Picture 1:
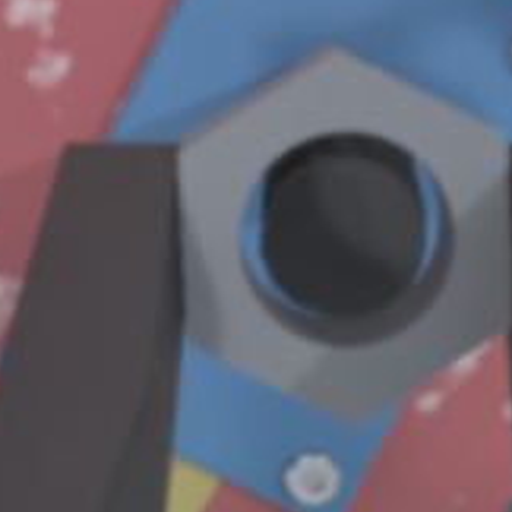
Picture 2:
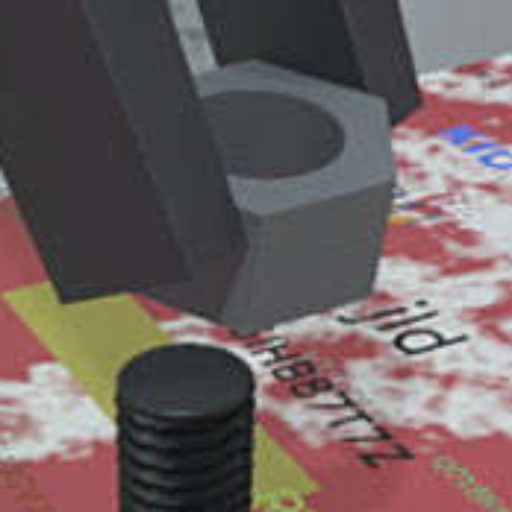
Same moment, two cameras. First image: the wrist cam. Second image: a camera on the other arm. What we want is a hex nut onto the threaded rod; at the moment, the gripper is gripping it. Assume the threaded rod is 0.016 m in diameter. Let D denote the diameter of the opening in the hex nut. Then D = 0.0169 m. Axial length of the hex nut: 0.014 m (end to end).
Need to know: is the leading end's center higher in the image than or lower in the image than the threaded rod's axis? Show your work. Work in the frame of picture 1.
Leading end at (338,218), threaded rod at (344,239)
Gap along the axis ≈ 16.1 mm
Pushed straight on, it lands at (335,172)
Its miss has a component of 67.4 px up in the image
Scale that way ≈ 10.65 px/mm
Offset = 67.4 / 10.65 = 6.3 mm
So: Higher

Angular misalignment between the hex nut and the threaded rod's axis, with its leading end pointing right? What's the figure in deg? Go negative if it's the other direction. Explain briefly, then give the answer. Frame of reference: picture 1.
Leading end at (338,218)
10 mm back along its center line: (344,233)
If it were straight, that would be at (340,250)
The difference has a component of 4.5 px right
At about 12.54 px/mm, that's 4.5 / 12.54 = 0.4 mm
Its back end leans asin(0.4 / 10) = 2° that way, so its leading end points left
So: -2

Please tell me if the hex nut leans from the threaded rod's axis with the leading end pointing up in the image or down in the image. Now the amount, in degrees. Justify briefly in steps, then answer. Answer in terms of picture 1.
Leading end at (338,218)
10 mm back along its center line: (344,233)
If it were straight, that would be at (340,250)
The difference has a component of 16.9 px up in the image
At about 12.22 px/mm, that's 16.9 / 12.22 = 1.4 mm
Its back end leans asin(1.4 / 10) = 8° that way, so its leading end points down in the image
So: 8° down

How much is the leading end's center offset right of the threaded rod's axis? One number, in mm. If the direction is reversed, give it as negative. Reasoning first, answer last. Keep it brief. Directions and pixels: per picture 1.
Leading end at (338,218), threaded rod at (344,239)
Gap along the axis ≈ 16.1 mm
Pushed straight on, it lands at (335,172)
Its miss has a component of 8.4 px left
Scale that way ≈ 10.92 px/mm
Offset = 8.4 / 10.92 = 0.8 mm
So: -0.8

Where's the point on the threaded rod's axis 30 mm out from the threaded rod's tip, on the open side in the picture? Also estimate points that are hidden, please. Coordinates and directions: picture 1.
(350,342)

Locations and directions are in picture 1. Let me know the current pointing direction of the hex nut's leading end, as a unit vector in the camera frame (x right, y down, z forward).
[-0.05, 0.01, 1.00]

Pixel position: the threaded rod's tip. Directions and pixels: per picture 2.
(184,375)

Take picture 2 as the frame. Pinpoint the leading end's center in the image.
(240,253)

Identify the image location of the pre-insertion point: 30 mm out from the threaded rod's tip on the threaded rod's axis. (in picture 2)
(184,115)

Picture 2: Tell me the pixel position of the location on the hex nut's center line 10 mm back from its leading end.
(253,166)

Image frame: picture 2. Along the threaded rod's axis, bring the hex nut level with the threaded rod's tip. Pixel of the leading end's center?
(237,387)
